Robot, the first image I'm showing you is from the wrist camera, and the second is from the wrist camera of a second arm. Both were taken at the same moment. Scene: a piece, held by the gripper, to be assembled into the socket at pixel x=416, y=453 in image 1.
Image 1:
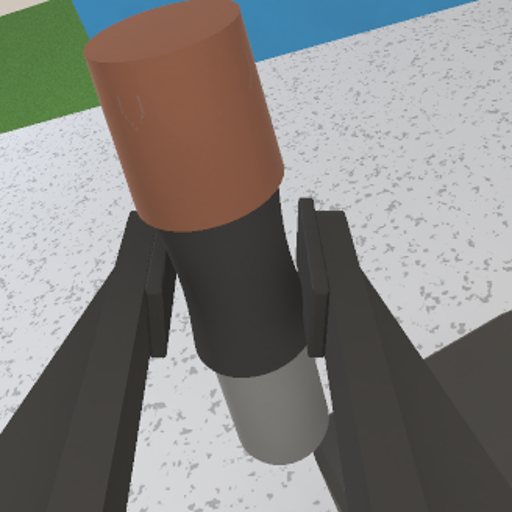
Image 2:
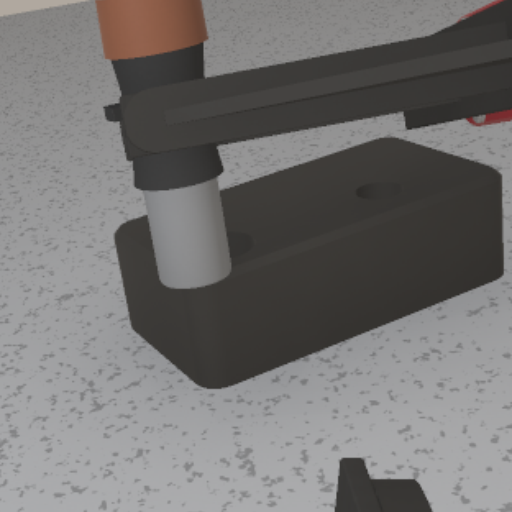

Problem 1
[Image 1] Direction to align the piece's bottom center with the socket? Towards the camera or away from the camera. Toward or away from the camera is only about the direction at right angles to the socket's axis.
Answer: towards
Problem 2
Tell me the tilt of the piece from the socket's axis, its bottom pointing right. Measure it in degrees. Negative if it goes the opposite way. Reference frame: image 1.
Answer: -5
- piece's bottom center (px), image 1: [283, 422]
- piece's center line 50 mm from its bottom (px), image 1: [211, 190]
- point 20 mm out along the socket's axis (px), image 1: [387, 369]
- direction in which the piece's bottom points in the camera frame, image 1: [0.24, 0.88, 0.40]
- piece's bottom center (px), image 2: [196, 275]
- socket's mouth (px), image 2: [219, 246]
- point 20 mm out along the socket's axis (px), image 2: [208, 169]
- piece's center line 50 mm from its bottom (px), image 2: [157, 54]
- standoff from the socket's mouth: 3.0 mm
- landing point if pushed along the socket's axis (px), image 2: [197, 287]
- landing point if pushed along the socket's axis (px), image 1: [288, 433]
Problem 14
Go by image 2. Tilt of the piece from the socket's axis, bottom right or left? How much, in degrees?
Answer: right, 1°
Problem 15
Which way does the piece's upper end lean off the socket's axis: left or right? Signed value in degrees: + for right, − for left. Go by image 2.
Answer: -1
